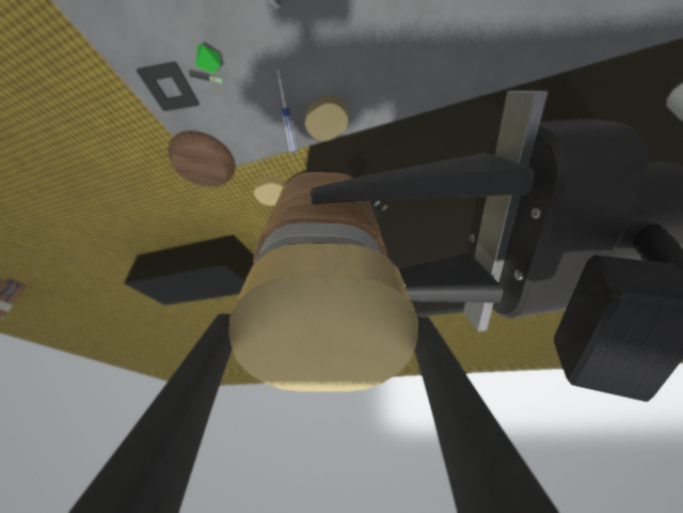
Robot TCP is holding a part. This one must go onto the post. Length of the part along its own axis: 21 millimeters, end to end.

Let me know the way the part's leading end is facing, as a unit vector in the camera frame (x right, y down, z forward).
[-0.03, -0.48, 0.88]
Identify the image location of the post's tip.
(320, 284)
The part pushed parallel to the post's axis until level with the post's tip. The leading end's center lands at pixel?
(326, 283)
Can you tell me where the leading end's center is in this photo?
(325, 300)
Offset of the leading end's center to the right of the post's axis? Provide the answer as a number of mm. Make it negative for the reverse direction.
2.5
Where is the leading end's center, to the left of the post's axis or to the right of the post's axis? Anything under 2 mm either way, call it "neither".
right
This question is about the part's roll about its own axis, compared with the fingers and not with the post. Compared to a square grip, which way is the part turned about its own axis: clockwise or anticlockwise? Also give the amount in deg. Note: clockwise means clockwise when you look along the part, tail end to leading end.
0°
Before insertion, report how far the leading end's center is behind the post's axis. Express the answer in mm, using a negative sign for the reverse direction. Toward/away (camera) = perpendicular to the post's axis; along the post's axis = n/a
-0.3
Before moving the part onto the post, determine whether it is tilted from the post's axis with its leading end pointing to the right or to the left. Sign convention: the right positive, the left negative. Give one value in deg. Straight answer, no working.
0
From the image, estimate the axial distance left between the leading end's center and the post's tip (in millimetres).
11.5 mm
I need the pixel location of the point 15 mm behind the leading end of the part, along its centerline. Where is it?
(325, 327)
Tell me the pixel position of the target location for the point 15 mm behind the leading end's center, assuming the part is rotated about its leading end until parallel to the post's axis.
(325, 327)
